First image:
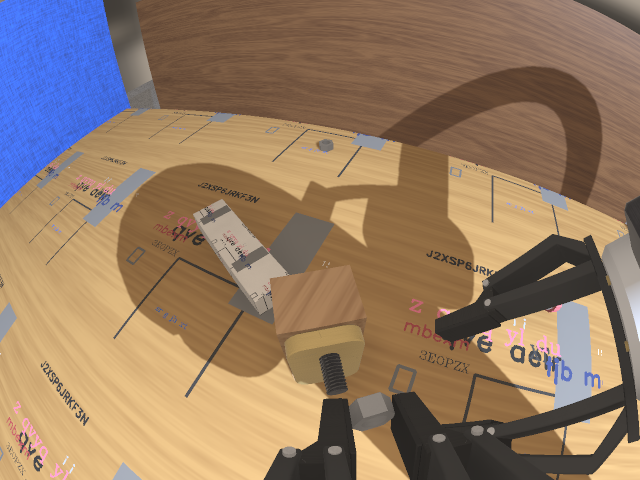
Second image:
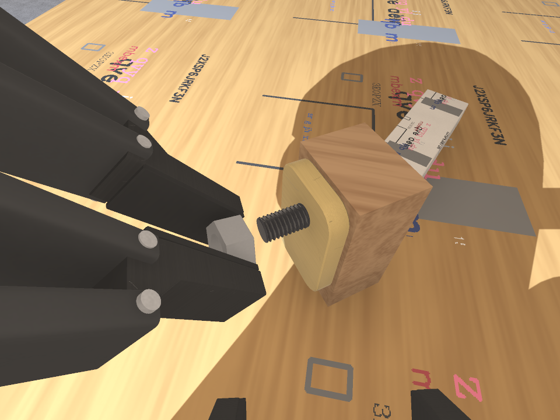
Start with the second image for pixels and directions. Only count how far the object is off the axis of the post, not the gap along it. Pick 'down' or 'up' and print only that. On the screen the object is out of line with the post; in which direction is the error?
down
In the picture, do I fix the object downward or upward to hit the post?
Fix it upward in the picture.
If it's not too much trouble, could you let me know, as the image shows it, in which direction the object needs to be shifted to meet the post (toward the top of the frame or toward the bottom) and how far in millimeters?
Toward the top of the frame, 2.0 mm
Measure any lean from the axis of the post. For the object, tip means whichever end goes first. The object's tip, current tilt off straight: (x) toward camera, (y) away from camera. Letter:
y
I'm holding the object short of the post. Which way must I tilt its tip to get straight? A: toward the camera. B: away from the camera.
A
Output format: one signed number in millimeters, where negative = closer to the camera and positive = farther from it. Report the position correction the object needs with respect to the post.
17.9
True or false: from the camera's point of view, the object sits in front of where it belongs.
True
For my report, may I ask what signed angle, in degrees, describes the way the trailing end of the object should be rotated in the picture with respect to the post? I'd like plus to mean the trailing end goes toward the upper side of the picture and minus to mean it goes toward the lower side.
-5°
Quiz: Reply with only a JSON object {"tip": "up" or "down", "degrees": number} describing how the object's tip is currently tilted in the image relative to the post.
{"tip": "down", "degrees": 5}
